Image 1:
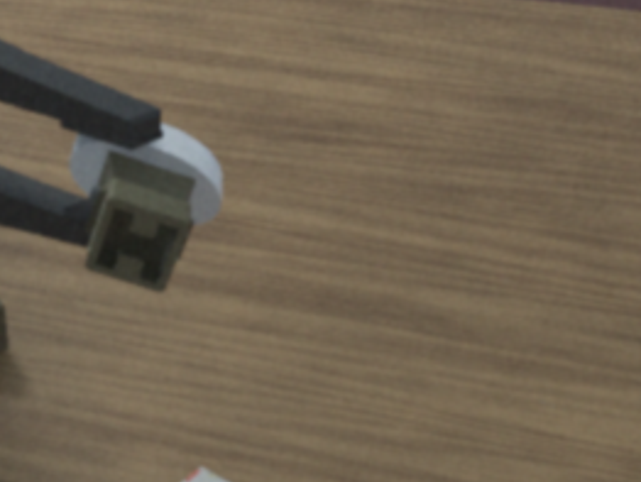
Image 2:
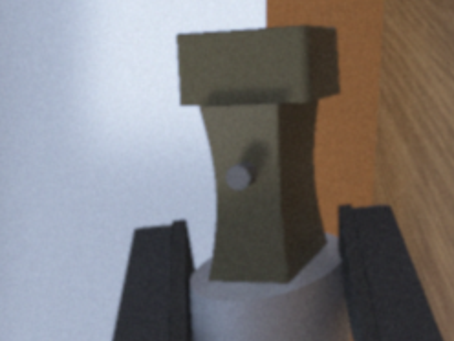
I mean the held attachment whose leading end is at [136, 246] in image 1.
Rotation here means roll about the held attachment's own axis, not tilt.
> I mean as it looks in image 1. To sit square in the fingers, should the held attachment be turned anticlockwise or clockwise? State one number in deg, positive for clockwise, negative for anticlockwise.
-18.7

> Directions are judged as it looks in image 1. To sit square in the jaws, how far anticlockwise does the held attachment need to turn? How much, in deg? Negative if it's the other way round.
+18.7

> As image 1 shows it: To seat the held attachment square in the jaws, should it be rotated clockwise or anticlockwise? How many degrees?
18.7° anticlockwise
